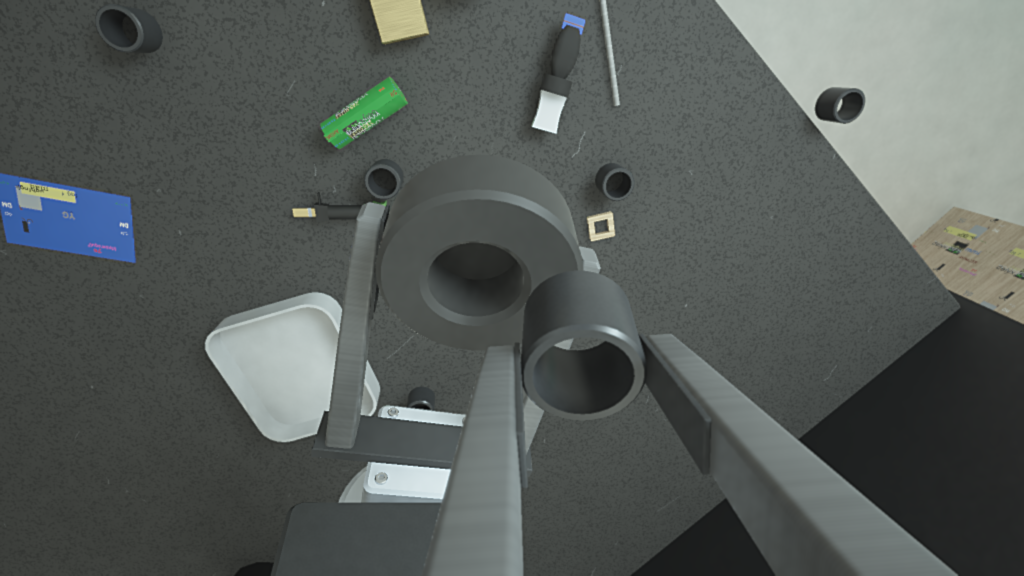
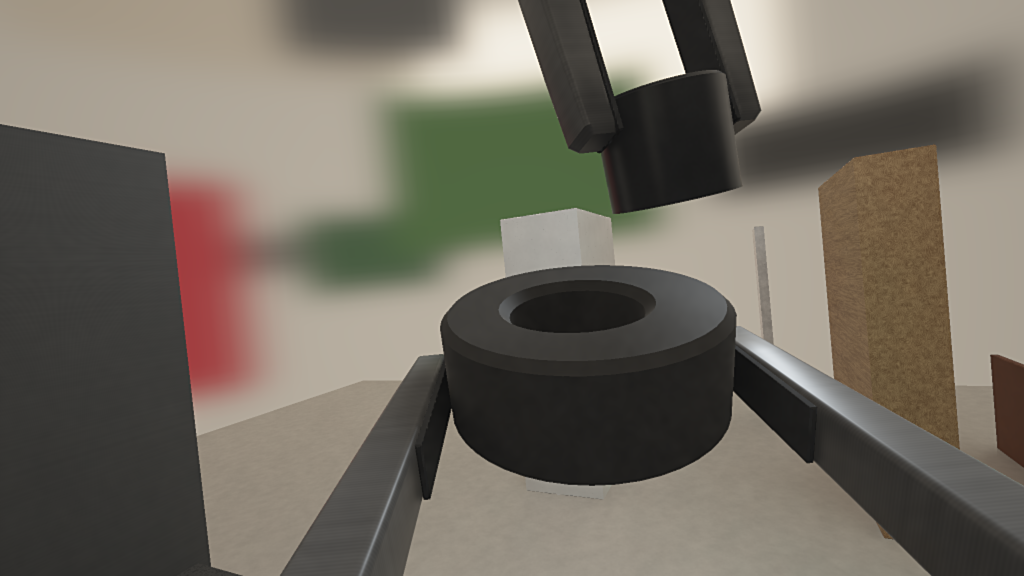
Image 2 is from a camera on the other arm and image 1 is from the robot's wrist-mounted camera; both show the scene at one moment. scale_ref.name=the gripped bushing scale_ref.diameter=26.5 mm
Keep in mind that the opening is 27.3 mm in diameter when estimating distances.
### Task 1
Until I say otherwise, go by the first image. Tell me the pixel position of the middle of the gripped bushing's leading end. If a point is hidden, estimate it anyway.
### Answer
(576, 316)
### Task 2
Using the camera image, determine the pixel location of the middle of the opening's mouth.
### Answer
(475, 286)
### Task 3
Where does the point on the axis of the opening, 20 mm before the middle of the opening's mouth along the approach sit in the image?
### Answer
(474, 339)
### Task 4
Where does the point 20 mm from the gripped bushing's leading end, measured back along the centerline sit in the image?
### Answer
(582, 370)
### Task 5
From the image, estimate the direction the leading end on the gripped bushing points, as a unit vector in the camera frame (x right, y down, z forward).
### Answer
[0.04, -0.51, 0.86]
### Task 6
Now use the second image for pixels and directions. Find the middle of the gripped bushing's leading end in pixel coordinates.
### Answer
(674, 200)
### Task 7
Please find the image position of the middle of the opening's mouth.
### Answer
(575, 302)
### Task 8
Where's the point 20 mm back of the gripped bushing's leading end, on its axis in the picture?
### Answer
(657, 104)
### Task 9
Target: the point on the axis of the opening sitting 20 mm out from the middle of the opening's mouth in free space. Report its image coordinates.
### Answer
(570, 203)
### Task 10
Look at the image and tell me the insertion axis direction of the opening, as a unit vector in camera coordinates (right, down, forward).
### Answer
[0.09, 0.95, 0.29]
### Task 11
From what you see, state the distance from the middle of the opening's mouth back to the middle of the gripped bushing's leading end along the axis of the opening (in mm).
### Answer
17.2 mm
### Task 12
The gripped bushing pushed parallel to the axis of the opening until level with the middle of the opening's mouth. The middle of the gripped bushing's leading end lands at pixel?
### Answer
(673, 277)
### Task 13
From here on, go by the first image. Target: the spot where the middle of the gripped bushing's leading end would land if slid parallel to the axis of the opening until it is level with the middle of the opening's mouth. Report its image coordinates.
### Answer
(568, 273)
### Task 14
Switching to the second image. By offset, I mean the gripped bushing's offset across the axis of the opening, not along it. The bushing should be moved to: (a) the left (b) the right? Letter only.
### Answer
a
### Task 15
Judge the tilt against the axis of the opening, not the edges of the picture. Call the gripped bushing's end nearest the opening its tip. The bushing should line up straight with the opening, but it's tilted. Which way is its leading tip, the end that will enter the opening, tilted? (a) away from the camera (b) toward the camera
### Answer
b
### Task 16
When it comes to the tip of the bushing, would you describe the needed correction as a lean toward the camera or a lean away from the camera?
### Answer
Away
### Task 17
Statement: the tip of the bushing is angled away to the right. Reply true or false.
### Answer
true
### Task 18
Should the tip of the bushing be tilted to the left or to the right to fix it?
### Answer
The tip should be tilted to the left.
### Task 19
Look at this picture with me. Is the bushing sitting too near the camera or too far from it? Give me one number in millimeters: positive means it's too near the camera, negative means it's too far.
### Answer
-15.9 mm
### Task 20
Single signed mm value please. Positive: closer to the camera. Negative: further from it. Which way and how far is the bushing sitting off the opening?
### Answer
-15.9
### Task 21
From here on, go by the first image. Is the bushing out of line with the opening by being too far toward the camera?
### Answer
Yes
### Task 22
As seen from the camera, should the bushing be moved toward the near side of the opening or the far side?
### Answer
far
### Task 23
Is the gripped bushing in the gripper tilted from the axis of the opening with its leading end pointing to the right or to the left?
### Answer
Right
